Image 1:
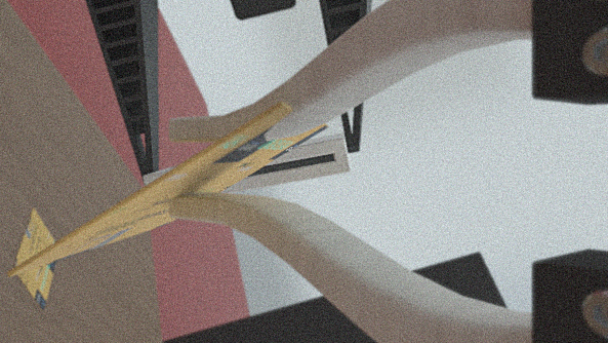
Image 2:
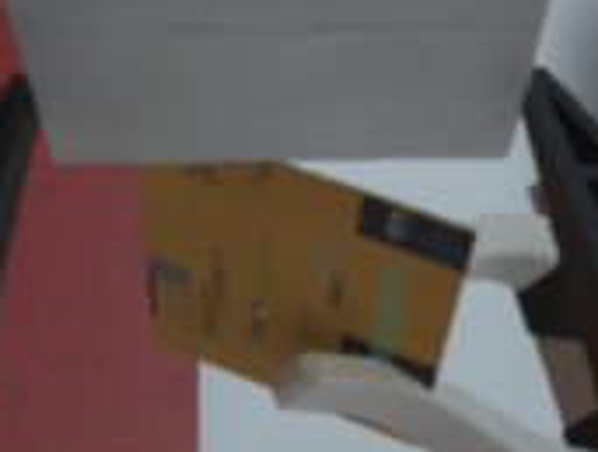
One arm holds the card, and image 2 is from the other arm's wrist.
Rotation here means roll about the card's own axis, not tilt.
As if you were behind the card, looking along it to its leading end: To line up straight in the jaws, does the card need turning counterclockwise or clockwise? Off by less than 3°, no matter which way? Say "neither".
Clockwise
